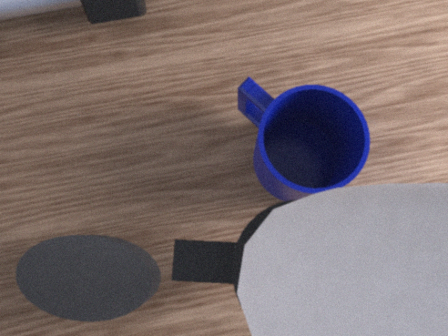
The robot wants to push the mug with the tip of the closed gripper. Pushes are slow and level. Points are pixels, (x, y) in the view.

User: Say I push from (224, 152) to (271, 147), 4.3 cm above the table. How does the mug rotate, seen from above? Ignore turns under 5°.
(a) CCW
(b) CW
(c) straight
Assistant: c
